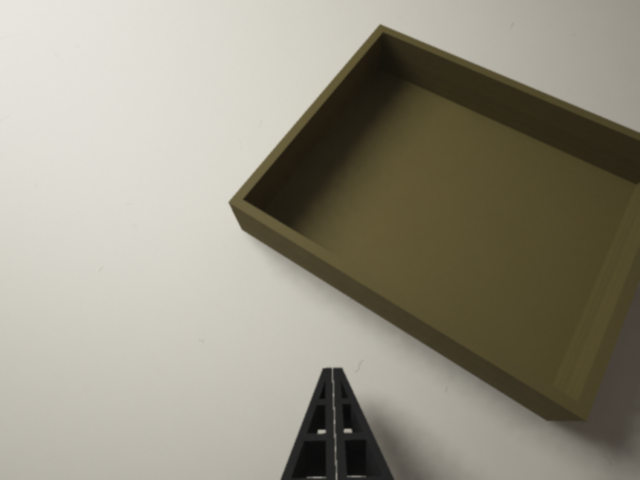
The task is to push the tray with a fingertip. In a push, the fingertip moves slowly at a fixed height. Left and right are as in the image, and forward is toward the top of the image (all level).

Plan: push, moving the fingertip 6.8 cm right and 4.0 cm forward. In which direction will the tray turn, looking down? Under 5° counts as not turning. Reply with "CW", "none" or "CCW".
CCW
